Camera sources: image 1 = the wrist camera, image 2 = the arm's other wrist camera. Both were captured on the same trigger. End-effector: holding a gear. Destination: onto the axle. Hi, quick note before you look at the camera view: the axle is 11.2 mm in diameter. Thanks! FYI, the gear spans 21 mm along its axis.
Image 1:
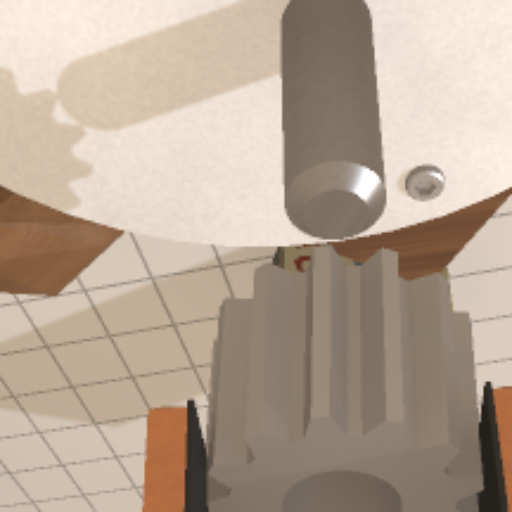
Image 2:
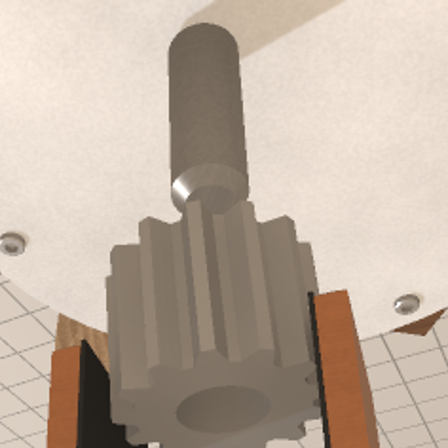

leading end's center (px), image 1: [341, 342]
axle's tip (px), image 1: [336, 215]
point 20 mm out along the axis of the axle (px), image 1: [343, 360]
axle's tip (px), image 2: [210, 203]
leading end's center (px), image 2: [208, 271]
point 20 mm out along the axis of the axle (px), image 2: [216, 317]
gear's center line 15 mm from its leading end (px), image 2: [219, 369]
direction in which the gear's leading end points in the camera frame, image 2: [-0.06, -0.89, 0.45]
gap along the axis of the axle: 15.0 mm
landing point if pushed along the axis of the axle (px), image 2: [204, 187]
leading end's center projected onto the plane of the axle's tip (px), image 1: [336, 237]
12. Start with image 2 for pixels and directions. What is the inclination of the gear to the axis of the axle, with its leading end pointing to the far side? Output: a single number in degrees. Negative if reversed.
-2
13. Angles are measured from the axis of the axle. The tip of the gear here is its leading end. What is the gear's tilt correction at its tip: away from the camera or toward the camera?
The tip needs 2° away from the camera.
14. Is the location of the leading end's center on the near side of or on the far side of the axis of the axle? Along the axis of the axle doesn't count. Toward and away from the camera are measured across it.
near side
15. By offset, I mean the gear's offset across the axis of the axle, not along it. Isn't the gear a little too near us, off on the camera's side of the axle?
Yes
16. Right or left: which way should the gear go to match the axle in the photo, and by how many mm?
Right, 0.7 mm
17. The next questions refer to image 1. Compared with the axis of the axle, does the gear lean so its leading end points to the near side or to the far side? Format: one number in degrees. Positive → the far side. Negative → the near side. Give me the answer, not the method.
+3
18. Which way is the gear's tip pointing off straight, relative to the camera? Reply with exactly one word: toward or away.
away
